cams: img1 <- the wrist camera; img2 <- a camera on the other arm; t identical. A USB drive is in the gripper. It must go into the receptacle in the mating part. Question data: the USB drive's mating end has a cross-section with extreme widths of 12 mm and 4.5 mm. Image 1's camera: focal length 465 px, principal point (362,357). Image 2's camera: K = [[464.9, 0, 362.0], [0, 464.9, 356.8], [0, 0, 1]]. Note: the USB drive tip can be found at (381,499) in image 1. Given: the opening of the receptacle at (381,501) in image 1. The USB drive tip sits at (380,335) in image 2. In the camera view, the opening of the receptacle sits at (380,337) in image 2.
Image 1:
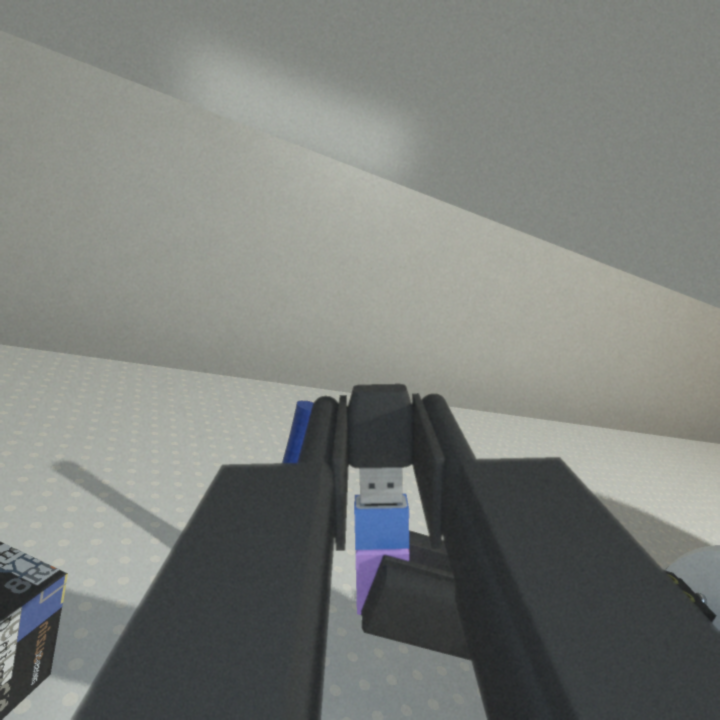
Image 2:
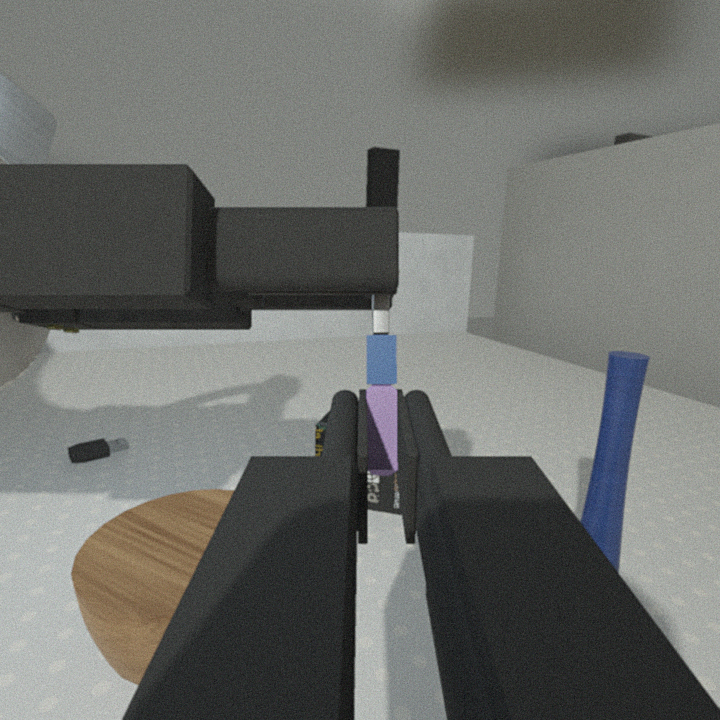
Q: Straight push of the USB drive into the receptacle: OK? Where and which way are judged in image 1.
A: Yes. It's lined up and straight, so guide it straight in.

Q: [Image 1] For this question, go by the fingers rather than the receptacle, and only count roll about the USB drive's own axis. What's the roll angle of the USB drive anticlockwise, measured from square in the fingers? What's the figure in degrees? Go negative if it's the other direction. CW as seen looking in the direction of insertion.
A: 0
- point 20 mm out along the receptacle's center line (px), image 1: (380,437)
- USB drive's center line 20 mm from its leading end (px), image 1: (380,435)
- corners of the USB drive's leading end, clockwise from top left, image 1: (360,495), (401,494), (402,503), (360,504)
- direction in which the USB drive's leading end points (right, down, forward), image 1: [0.02, 0.97, 0.25]
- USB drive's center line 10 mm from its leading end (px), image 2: (380,300)
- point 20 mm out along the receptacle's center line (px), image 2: (380,268)
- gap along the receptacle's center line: 0.7 mm
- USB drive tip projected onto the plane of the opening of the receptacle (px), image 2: (380,337)
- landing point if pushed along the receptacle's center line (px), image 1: (381,501)

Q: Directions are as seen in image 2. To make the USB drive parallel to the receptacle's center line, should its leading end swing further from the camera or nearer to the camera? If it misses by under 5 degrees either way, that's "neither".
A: neither

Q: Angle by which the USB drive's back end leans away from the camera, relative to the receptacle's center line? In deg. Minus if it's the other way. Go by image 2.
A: 0
